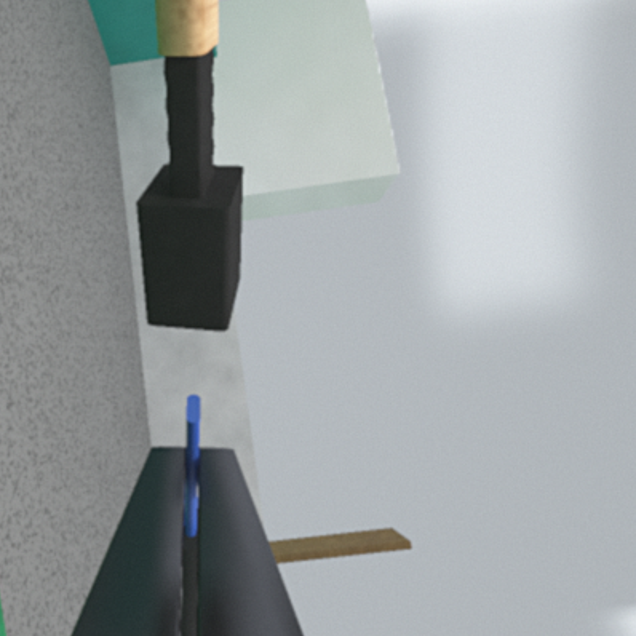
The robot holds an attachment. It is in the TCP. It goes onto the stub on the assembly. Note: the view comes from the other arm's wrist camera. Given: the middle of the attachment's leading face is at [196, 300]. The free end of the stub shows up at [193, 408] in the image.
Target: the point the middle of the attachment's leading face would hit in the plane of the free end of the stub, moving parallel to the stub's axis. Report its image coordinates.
[193, 427]
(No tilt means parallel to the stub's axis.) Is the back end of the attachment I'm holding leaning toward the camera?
No.
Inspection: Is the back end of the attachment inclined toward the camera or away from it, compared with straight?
The back end is inclined 9° away from the camera.
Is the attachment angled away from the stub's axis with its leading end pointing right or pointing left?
right
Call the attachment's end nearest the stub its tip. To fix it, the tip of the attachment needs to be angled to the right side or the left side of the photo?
It needs to be angled to the left side.
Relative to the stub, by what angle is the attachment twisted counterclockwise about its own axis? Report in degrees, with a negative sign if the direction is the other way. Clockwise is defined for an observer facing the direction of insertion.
-9
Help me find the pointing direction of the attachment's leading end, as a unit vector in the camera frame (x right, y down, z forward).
[0.03, 0.82, 0.57]
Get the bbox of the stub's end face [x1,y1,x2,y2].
[186, 394, 200, 422]
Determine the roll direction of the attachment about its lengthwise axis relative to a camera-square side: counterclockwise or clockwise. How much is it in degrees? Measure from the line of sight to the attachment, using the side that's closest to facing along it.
clockwise, 11°
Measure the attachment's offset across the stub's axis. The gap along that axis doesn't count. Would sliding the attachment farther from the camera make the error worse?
No
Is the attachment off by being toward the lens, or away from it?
Toward the lens, 4 mm.
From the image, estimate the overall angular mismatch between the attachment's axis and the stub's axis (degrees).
9°
